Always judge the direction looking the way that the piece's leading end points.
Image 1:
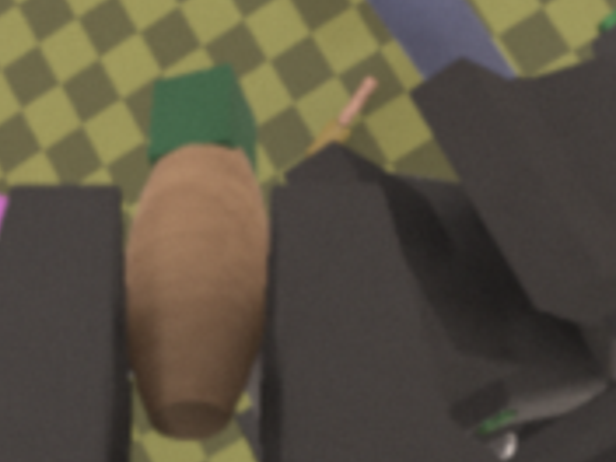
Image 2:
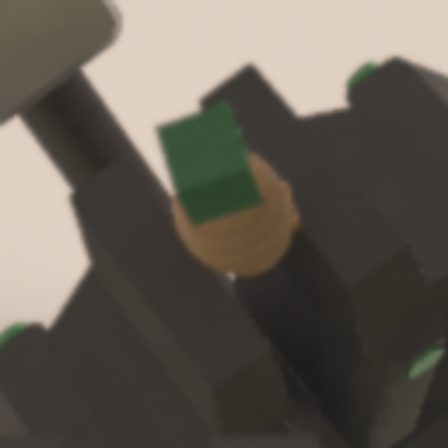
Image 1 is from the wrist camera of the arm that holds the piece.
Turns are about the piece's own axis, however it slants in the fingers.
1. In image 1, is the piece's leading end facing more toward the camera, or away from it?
Away
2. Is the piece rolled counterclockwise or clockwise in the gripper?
Counterclockwise
